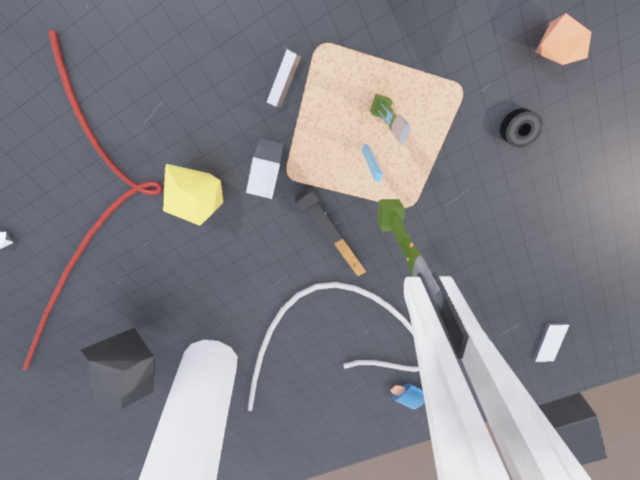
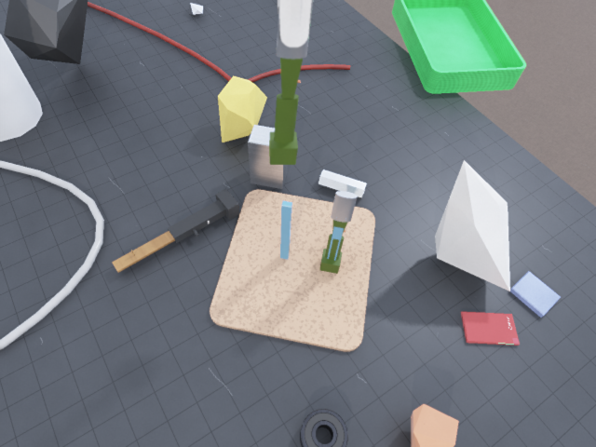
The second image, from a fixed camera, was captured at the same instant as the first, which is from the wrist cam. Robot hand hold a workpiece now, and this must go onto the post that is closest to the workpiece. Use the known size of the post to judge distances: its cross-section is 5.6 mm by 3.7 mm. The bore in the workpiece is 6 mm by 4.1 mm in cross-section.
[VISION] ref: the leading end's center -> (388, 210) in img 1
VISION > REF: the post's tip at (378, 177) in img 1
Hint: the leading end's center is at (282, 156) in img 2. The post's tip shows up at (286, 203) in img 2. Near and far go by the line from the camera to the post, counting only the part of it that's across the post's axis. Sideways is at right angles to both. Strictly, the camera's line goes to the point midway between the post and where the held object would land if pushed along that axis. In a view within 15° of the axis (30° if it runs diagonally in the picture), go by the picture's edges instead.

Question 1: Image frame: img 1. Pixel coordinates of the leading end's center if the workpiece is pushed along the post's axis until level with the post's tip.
(376, 182)
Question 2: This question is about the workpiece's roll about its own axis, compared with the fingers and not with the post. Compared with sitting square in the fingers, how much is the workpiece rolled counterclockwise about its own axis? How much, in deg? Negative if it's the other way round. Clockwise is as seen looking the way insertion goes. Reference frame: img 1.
0
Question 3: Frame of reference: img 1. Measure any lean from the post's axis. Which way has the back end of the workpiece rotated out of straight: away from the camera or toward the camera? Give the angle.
Toward the camera, 2°
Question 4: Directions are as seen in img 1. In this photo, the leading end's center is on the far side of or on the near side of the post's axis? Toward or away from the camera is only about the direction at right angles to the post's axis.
far side
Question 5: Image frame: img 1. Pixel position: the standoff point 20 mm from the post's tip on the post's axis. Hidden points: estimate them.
(384, 190)
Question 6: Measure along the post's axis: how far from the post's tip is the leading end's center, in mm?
39 mm
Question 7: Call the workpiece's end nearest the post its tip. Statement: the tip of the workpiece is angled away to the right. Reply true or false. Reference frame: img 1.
false
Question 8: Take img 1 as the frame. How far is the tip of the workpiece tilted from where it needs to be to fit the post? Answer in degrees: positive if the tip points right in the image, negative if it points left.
-2°
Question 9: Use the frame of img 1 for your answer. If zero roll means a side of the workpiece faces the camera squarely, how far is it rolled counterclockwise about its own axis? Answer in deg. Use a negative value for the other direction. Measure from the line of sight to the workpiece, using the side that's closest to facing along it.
-29
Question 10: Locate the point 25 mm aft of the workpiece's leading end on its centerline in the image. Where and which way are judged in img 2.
(285, 119)
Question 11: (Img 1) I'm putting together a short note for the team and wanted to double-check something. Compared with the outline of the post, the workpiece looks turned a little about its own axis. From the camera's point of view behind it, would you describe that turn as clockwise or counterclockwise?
Counterclockwise
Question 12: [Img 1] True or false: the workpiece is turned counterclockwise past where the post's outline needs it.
True
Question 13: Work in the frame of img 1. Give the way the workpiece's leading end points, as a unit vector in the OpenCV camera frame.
[-0.04, -0.48, 0.87]
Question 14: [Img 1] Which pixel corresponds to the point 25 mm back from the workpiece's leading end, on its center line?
(399, 231)
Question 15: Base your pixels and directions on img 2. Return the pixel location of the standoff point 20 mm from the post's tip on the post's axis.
(287, 181)
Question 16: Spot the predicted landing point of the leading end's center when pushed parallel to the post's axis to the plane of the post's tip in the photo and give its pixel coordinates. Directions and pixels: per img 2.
(281, 202)
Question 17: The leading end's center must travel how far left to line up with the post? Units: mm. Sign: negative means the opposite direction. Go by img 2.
-3
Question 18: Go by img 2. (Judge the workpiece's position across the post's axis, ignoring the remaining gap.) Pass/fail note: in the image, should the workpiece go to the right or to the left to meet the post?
To the right
